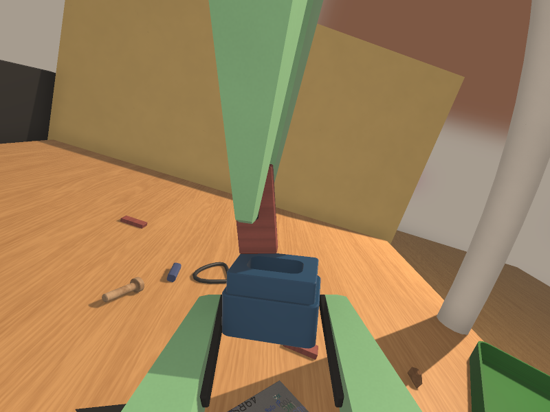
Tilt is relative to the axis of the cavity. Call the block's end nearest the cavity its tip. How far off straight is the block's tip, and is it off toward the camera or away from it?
4°, away from the camera

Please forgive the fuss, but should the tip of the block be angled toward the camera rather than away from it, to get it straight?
Yes

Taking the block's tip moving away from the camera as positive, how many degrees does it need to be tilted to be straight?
-4°

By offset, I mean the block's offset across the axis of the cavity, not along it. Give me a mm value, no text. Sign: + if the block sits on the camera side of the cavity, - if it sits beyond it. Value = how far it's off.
-4.2

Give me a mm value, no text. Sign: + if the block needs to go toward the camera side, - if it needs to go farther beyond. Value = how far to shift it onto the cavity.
4.2

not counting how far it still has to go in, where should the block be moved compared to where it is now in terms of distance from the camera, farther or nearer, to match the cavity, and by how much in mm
nearer, 4.2 mm

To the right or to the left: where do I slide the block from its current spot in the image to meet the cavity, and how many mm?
To the right, 6.5 mm

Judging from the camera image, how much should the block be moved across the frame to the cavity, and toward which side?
6.5 mm toward the right

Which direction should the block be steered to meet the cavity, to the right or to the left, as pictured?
It should be steered to the right.

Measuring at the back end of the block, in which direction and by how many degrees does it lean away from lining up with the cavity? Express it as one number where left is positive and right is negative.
+6°

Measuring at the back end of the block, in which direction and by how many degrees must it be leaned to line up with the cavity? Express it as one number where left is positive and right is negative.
-6°

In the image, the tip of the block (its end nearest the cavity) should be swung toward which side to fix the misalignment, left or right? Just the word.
left
